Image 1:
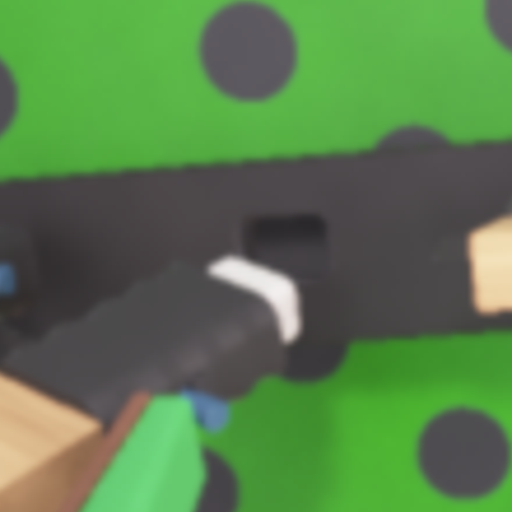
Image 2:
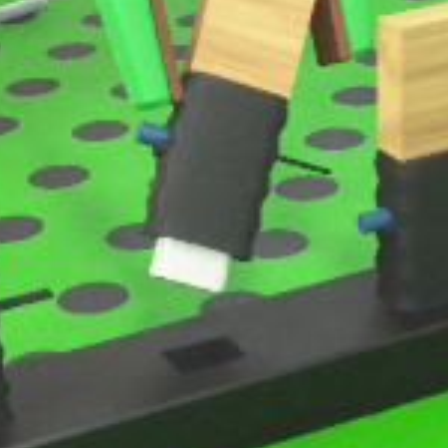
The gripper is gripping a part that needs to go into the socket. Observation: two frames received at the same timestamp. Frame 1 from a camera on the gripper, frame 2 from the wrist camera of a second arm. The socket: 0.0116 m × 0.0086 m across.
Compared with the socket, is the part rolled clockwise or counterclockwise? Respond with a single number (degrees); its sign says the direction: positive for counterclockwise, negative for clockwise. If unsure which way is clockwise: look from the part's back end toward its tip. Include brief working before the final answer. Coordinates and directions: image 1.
Across its tip, its midline runs from (259, 269) to (265, 322)
Matched to the socket, that would run from (253, 267) to (271, 324)
So it's rolled about 15° clockwise
=> -15
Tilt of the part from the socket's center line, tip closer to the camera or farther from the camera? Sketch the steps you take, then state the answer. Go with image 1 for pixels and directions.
If it were straight, the part would be seen about 21° from end-on
It's seen about 54° from end-on
Its back end leans 54 - 21 = 33° farther from the camera, so its tip points closer to the camera
=> Closer
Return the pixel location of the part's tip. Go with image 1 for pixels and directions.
(262, 296)
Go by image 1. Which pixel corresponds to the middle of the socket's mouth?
(283, 249)
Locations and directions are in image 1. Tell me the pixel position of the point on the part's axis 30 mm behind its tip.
(62, 419)
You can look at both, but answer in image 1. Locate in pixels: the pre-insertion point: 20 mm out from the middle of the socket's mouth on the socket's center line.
(226, 267)
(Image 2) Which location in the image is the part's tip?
(185, 284)
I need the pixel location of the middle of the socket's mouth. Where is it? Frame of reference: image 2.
(203, 352)
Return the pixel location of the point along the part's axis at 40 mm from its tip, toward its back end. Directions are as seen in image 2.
(248, 32)
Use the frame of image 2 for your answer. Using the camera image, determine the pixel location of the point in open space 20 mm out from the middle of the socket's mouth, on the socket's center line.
(195, 236)
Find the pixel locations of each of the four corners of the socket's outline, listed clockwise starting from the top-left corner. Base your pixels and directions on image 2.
(160, 351), (225, 333), (248, 354), (181, 373)
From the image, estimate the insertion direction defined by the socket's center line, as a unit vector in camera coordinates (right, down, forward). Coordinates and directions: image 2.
[0.08, 0.83, 0.56]
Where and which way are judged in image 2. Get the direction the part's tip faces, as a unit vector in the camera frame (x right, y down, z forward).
[-0.25, 0.96, 0.10]
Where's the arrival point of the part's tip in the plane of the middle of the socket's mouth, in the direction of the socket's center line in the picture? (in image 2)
(190, 340)
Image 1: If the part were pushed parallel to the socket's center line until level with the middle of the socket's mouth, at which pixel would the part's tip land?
(289, 285)
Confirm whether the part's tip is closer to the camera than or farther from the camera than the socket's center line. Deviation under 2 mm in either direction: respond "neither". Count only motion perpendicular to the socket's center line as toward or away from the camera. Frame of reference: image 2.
Farther
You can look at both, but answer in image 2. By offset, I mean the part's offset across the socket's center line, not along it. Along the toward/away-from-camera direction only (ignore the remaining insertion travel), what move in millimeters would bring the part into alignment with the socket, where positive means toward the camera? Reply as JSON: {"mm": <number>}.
{"mm": 4.4}
